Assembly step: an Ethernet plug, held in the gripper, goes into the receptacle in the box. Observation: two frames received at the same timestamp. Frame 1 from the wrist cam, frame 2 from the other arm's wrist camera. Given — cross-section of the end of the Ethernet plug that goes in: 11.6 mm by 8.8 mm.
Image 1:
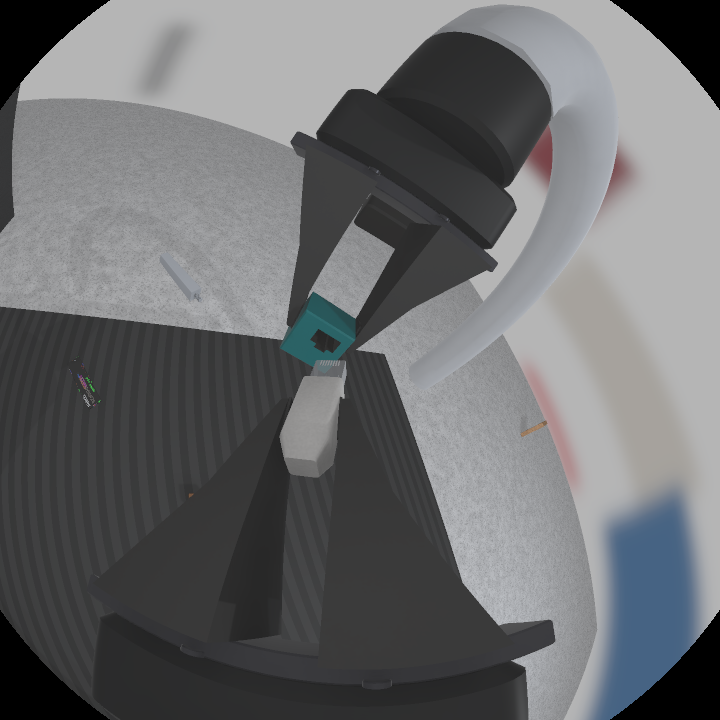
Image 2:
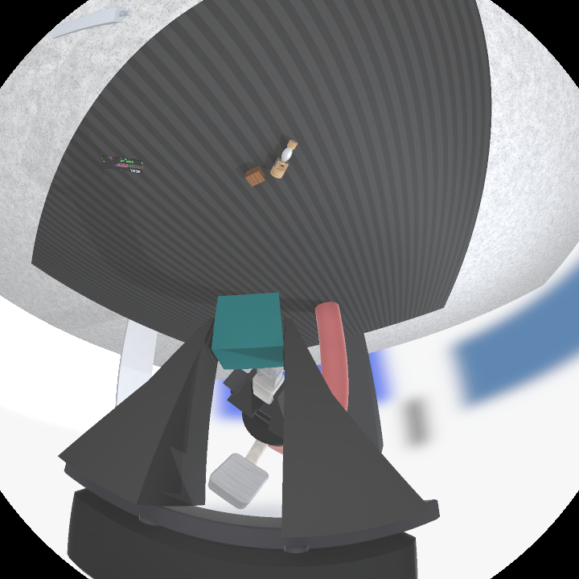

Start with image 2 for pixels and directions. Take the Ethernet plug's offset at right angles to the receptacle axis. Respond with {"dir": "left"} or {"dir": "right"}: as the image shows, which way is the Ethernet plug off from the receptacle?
{"dir": "right"}

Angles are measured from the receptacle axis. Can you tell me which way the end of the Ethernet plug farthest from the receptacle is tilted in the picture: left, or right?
Left

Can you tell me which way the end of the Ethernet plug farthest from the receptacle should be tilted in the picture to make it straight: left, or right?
Right

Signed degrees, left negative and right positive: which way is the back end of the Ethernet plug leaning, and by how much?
-7°

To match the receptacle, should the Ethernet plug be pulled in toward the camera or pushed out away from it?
Pushed out

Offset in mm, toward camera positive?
2 mm
